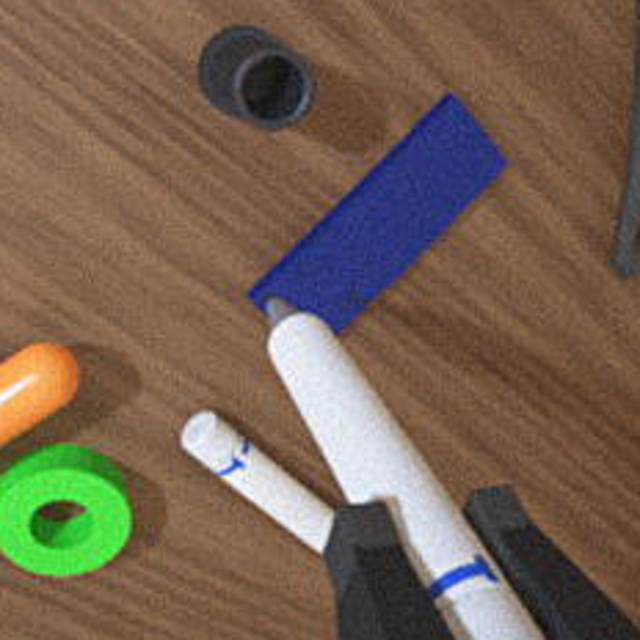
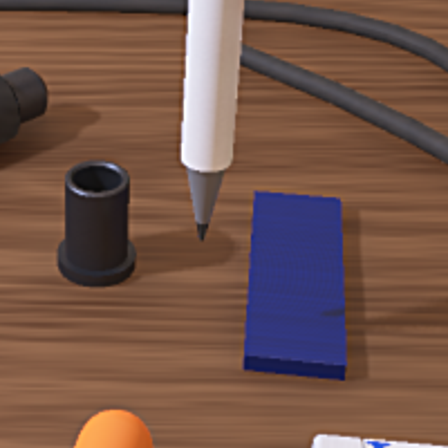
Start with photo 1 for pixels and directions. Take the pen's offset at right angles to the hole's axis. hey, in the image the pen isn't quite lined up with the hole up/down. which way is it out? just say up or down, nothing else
down
